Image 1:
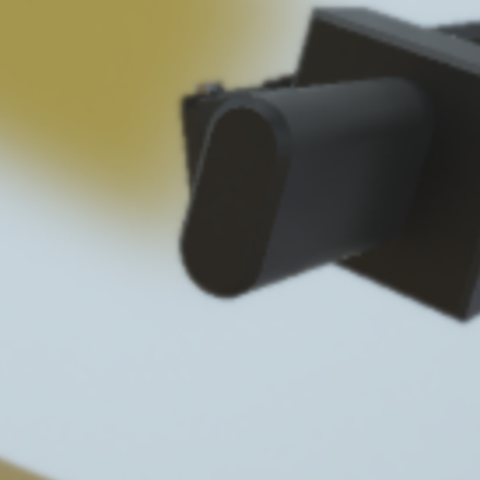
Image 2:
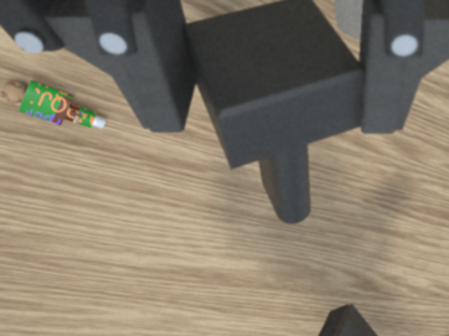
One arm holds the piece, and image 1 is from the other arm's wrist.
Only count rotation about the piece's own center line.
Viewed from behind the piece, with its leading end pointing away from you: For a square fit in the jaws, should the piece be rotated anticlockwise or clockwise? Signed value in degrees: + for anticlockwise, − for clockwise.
-24
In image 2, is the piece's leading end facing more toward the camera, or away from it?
away
